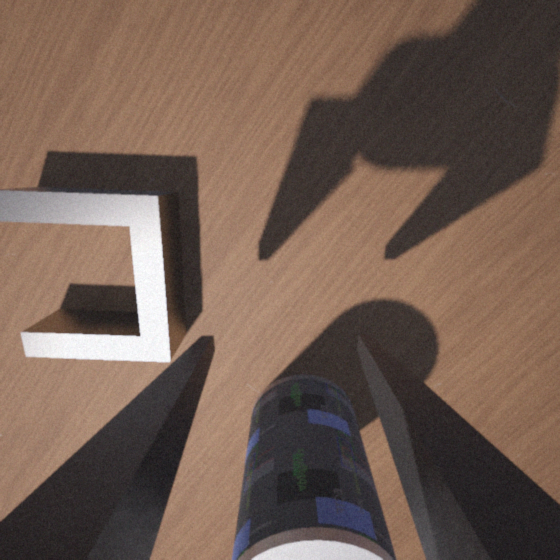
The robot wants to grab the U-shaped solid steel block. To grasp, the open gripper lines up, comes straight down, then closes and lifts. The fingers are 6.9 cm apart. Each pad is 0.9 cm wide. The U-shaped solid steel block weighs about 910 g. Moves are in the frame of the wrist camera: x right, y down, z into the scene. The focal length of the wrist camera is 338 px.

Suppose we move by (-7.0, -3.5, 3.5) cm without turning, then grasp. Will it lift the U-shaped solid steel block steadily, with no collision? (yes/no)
yes

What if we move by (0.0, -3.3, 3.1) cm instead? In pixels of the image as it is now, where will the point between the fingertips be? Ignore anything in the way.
(284, 274)

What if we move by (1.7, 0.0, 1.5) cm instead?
(316, 337)
